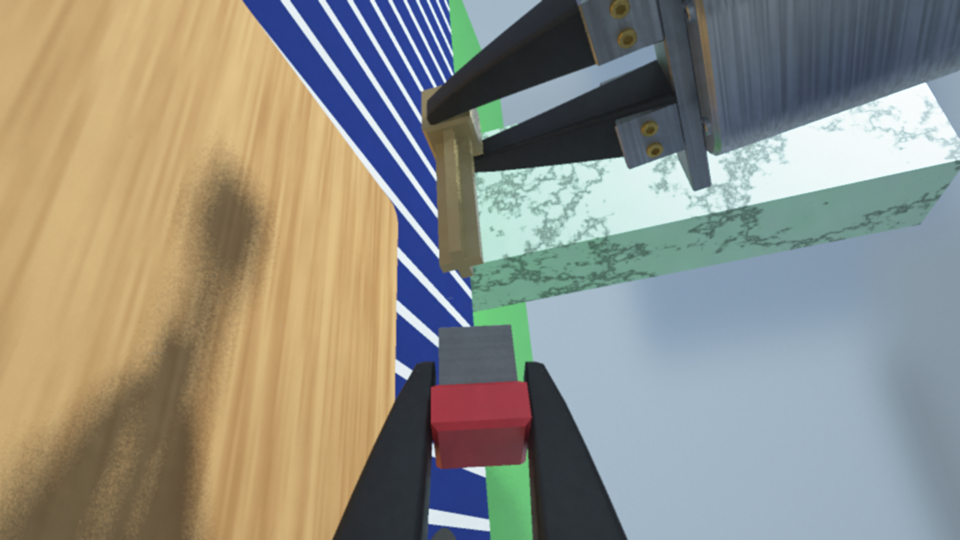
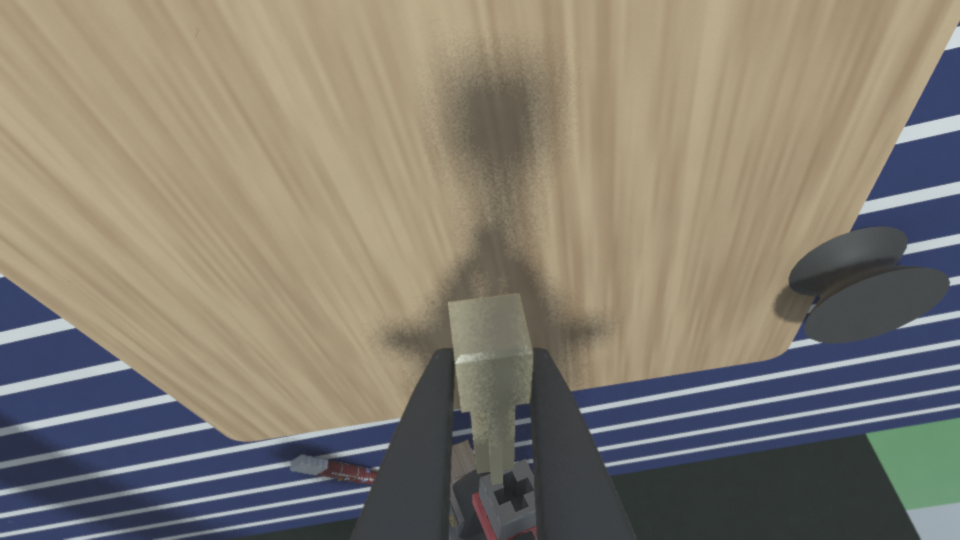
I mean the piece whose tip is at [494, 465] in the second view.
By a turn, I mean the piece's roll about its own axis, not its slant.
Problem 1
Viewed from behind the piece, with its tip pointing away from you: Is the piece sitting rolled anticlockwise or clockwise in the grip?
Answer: anticlockwise
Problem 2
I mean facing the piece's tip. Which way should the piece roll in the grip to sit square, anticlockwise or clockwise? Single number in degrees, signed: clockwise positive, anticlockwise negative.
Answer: -8
